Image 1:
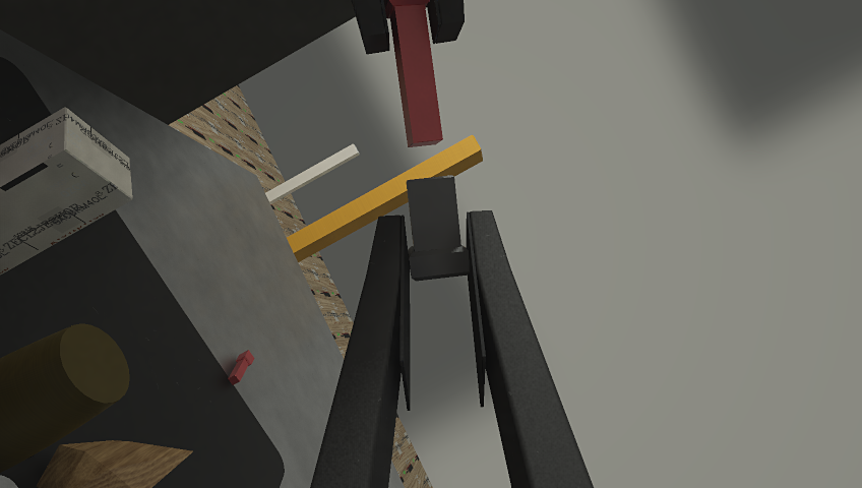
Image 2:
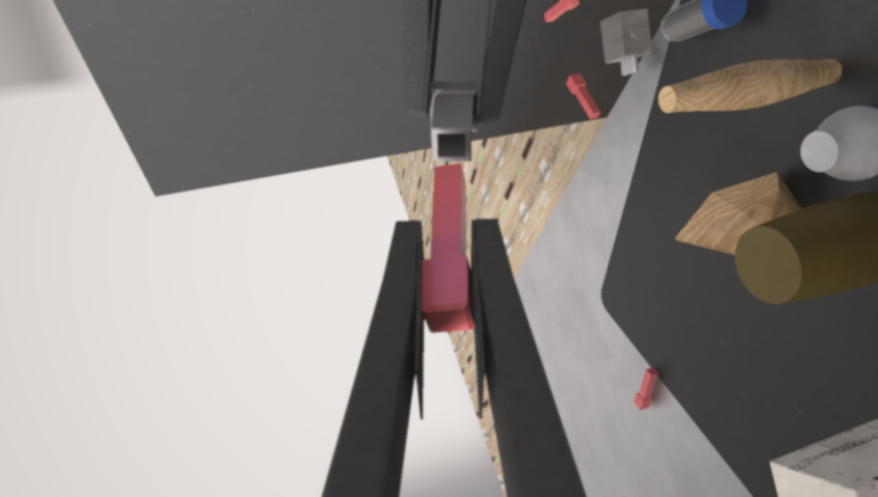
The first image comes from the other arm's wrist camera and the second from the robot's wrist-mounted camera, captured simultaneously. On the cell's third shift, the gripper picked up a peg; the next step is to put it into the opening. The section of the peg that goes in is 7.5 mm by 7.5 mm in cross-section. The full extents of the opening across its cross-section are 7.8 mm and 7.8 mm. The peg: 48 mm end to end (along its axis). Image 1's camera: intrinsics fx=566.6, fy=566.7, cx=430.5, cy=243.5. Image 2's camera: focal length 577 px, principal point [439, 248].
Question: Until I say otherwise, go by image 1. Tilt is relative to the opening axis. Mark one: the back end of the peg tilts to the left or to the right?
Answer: left

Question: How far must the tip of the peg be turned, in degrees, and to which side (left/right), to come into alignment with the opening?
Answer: 2 degrees, left

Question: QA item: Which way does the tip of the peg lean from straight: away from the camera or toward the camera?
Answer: The tip leans 4° toward the camera.

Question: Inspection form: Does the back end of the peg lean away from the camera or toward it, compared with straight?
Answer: The back end leans 4° away from the camera.

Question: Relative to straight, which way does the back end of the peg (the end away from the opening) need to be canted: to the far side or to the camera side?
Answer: Camera side

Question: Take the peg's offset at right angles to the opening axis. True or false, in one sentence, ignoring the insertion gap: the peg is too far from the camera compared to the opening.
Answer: True, it is too far from the camera.

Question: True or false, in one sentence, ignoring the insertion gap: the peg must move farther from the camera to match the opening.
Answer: False, it must not move farther from the camera.
